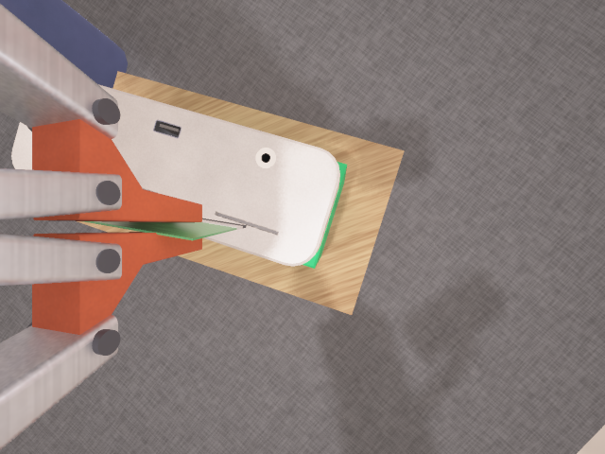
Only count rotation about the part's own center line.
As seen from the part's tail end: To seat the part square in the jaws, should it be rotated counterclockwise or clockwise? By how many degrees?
counterclockwise, 9°

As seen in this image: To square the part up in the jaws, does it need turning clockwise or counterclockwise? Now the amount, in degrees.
counterclockwise, 9°

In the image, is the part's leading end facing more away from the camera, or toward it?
away
